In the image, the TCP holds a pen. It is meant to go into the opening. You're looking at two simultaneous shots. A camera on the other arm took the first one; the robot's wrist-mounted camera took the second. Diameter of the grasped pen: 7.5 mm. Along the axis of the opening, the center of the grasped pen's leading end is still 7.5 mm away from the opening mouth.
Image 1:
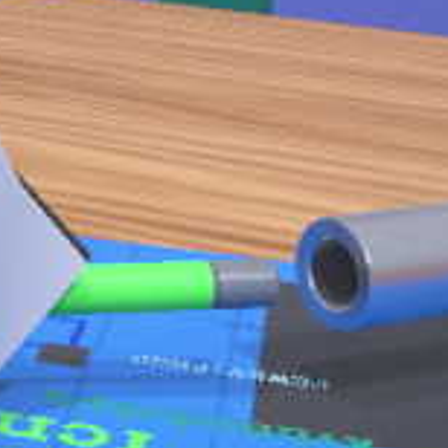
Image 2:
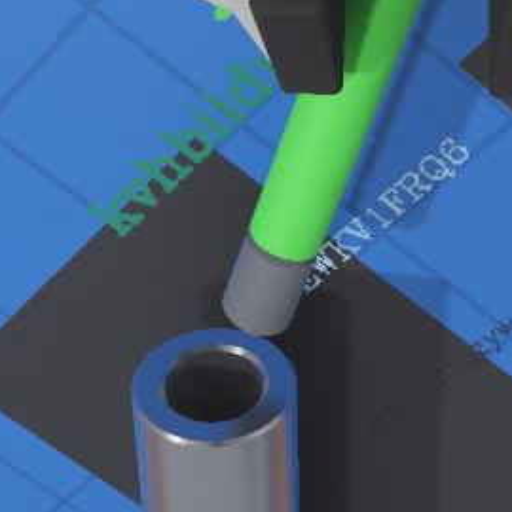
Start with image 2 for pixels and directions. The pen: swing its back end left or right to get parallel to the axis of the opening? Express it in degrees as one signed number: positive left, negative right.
18

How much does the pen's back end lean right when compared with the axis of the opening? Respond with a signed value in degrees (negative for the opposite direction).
18

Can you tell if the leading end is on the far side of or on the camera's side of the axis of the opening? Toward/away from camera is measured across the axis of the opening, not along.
far side

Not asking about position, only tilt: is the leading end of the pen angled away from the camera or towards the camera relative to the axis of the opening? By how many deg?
1 degree away
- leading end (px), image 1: [274, 283]
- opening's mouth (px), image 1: [331, 273]
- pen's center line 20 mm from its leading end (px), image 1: [150, 287]
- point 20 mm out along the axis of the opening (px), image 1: [227, 287]
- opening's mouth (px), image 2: [214, 381]
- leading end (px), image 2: [253, 316]
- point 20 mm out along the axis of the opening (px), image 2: [205, 229]
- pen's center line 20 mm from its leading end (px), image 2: [312, 165]
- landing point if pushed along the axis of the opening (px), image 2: [255, 370]
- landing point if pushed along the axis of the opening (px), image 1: [312, 278]

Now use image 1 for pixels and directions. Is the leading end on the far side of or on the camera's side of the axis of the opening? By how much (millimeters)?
4.7 mm to the far side

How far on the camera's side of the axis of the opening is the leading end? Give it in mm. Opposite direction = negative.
-4.7
